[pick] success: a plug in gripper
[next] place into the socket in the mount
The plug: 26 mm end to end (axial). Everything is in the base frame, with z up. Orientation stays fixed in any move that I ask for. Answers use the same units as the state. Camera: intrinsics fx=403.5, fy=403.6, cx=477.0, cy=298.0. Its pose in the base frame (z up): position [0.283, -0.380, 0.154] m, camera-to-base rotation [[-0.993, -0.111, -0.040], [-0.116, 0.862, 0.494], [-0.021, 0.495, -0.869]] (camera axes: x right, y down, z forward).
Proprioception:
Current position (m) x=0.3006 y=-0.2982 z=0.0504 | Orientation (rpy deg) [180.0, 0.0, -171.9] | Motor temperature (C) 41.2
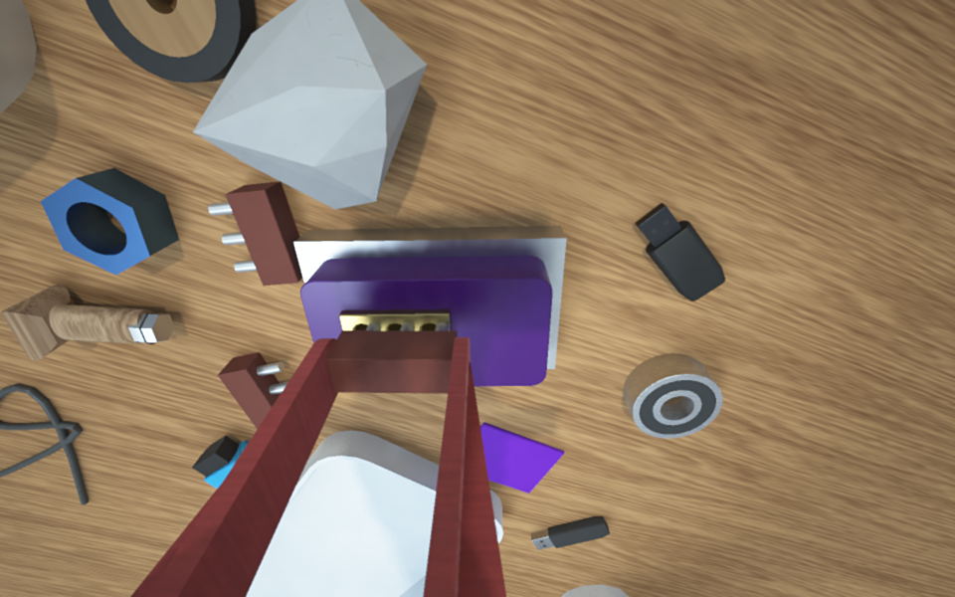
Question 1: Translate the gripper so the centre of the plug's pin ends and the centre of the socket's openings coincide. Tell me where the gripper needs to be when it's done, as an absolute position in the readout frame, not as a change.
x=0.3049 y=-0.2952 z=0.0499

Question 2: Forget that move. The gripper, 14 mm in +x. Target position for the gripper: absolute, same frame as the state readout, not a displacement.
x=0.3146 y=-0.2982 z=0.0504
